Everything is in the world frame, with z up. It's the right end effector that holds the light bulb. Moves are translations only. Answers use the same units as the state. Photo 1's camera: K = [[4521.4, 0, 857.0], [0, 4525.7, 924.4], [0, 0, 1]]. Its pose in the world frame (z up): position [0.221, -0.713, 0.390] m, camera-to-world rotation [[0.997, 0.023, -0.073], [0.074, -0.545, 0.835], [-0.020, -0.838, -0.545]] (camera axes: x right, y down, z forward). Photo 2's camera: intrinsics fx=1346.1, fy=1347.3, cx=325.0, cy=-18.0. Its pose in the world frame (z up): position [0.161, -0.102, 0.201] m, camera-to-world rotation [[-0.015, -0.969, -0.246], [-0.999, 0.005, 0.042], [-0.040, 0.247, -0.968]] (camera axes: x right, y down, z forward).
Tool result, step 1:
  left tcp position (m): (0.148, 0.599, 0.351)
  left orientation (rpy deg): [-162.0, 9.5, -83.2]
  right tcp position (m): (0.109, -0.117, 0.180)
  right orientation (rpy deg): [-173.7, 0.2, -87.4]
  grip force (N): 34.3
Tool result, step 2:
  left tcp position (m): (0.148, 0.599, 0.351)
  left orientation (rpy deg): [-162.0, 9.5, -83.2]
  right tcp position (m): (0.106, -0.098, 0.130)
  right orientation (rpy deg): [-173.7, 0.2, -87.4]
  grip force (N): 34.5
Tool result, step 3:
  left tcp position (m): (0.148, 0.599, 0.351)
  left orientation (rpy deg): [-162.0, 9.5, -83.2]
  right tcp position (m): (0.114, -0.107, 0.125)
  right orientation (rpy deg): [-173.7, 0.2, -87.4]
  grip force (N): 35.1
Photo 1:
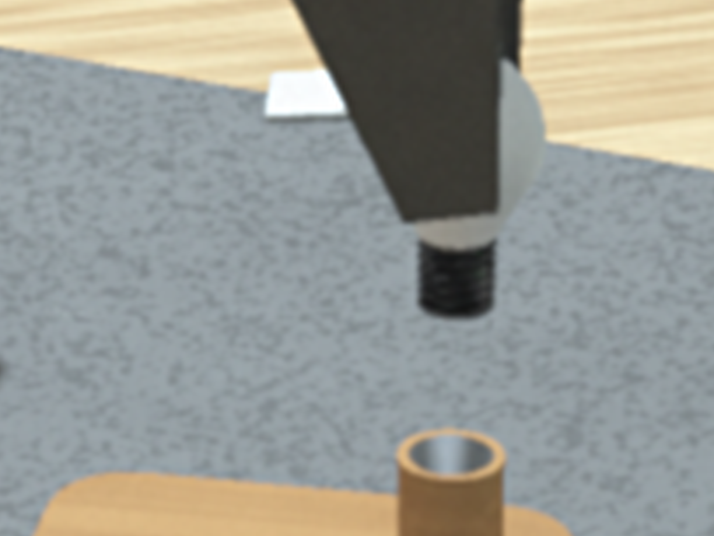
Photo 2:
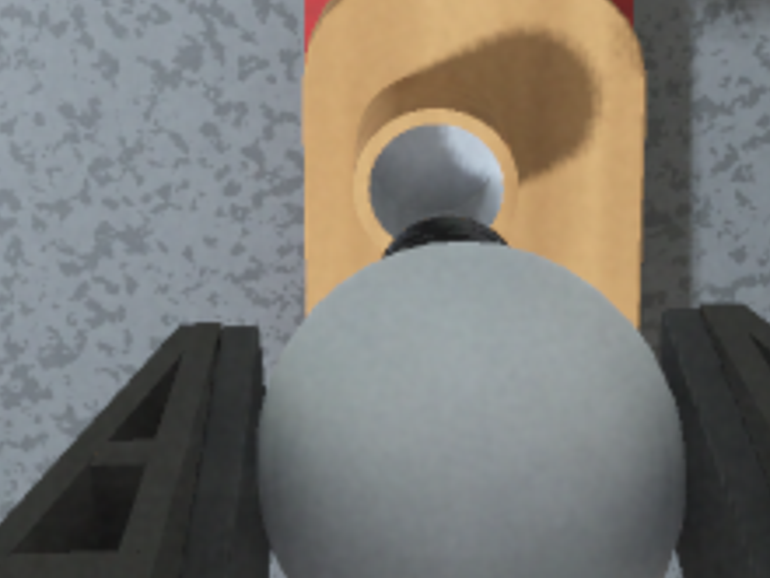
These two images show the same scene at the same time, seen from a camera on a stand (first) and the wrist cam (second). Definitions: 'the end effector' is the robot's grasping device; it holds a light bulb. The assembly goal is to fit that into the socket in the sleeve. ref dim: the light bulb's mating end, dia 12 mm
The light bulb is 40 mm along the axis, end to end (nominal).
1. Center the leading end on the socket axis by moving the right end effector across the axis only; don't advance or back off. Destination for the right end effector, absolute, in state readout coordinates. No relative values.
(0.114, -0.107, 0.125)
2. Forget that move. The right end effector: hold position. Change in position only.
(0.000, 0.000, 0.000)
